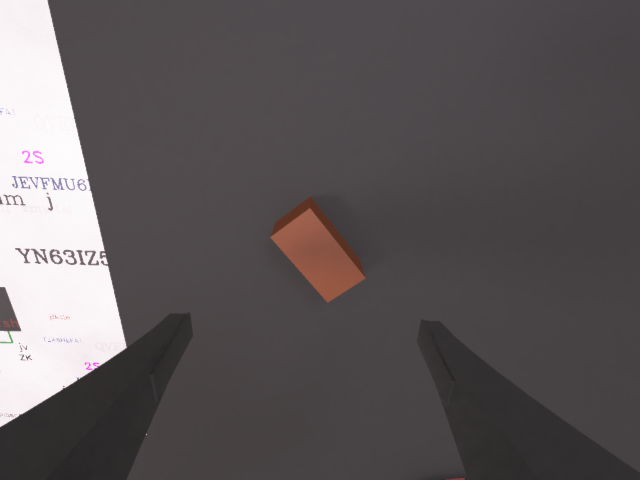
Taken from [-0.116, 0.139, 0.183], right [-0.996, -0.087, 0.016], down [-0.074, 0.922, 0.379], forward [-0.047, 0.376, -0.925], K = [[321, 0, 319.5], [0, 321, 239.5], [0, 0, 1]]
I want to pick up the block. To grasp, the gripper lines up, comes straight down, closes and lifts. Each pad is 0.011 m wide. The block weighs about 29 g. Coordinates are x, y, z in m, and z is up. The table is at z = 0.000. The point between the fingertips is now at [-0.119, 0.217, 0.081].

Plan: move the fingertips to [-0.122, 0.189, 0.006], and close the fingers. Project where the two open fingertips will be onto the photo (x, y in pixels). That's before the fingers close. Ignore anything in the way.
[241, 200] and [395, 206]

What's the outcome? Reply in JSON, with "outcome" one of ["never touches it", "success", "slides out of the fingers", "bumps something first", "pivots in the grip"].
{"outcome": "slides out of the fingers"}
